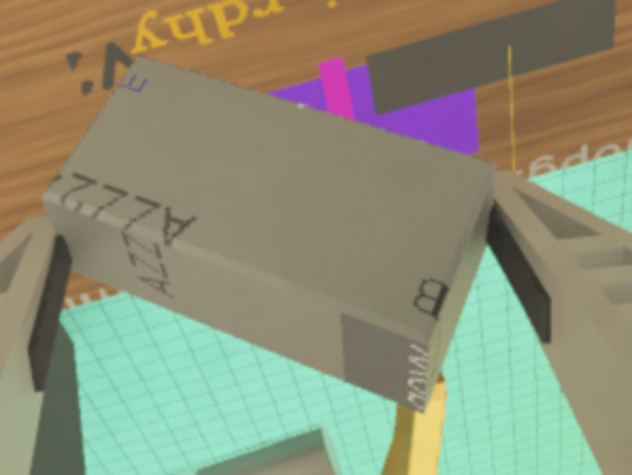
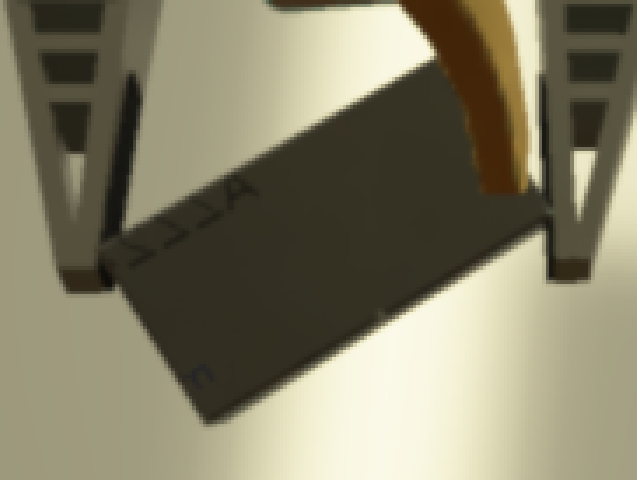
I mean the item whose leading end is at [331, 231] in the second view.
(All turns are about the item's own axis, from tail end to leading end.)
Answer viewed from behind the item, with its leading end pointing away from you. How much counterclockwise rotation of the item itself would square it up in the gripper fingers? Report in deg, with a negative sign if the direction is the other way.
+30
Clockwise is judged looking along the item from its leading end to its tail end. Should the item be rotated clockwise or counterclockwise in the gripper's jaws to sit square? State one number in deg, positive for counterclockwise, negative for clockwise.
-30
